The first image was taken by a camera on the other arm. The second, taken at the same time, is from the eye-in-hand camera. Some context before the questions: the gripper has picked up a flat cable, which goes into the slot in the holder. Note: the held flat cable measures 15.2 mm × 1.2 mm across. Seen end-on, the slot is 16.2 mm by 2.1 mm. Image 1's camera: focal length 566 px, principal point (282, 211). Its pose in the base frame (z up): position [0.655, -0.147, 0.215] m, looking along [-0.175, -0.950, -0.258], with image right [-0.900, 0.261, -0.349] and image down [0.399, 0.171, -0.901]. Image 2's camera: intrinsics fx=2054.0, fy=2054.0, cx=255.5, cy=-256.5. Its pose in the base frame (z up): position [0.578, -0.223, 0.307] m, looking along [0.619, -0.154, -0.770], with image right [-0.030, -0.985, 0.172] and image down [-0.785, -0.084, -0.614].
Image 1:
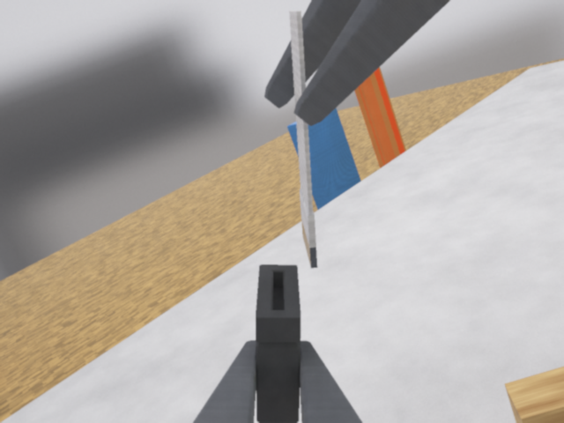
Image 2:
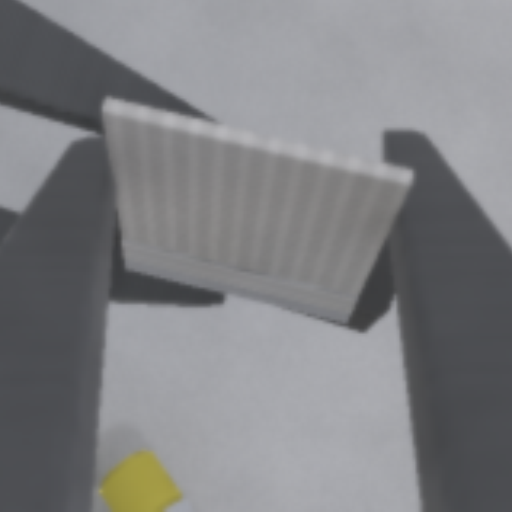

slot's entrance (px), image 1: (278, 288)
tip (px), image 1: (309, 250)
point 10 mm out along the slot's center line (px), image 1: (278, 241)
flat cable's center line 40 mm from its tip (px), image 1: (296, 31)
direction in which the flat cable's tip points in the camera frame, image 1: [0.07, 0.94, 0.34]
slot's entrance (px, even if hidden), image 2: (255, 213)
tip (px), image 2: (237, 287)
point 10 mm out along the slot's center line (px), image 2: (257, 195)
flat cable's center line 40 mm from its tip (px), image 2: (255, 155)
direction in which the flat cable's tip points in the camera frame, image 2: [-0.03, 0.40, 0.91]
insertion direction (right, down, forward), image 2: [-0.01, 0.33, 0.94]
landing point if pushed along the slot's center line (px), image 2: (237, 296)
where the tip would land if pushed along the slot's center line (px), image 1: (308, 287)

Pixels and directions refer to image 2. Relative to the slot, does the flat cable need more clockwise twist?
Yes.

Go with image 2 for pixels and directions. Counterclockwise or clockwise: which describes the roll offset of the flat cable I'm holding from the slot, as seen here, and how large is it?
Counterclockwise, 3°.

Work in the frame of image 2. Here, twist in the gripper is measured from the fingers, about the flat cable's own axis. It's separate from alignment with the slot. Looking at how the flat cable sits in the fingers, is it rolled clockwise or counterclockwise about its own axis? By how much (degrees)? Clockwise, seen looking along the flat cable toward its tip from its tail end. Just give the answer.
clockwise, 14 degrees

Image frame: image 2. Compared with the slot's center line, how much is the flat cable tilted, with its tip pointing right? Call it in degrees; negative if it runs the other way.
-1

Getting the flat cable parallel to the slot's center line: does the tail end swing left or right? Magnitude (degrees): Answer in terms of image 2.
left, 1 degree

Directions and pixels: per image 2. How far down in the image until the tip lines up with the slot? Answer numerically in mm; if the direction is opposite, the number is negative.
-6

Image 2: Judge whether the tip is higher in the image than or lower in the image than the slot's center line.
lower

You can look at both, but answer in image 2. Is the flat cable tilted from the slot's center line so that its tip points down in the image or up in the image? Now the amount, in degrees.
down, 4 degrees

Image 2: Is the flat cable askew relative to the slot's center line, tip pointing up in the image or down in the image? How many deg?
down, 4 degrees

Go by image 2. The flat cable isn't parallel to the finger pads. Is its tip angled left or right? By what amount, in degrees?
left, 2 degrees

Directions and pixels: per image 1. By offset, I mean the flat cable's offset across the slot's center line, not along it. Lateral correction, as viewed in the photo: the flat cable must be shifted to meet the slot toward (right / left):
Left
